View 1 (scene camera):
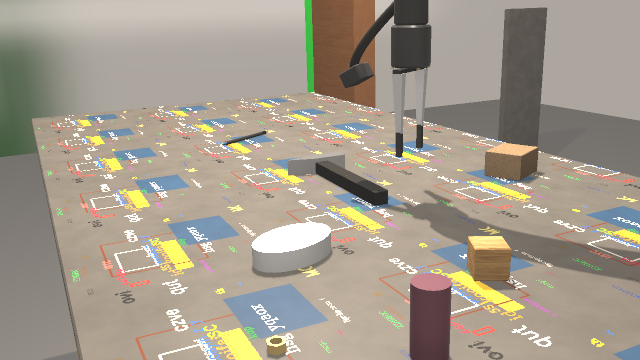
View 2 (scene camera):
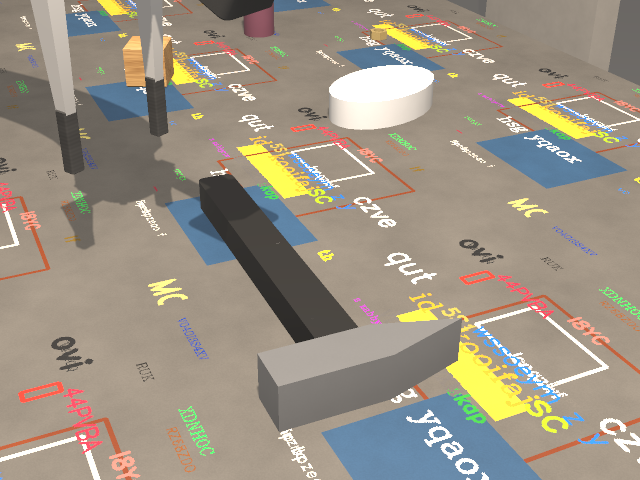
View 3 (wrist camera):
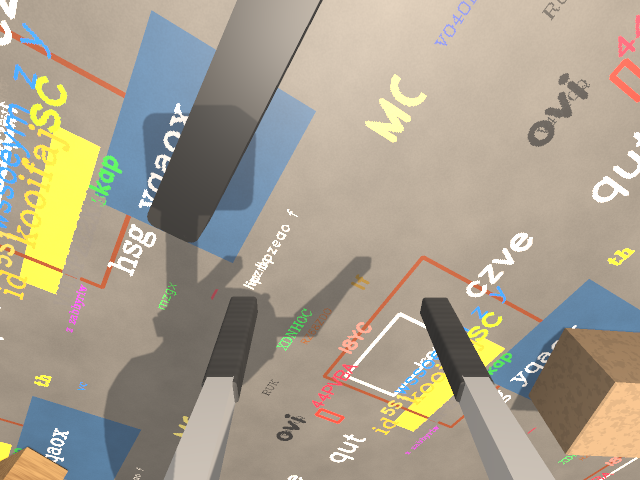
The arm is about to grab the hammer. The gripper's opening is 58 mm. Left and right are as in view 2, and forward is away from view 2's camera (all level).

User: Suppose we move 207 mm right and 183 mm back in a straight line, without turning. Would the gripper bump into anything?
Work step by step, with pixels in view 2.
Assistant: Path of the gripper's tip: (118, 151) to (535, 335)
Height above the table: 63 mm to 63 mm
Nothing is in the way.
Answer: No
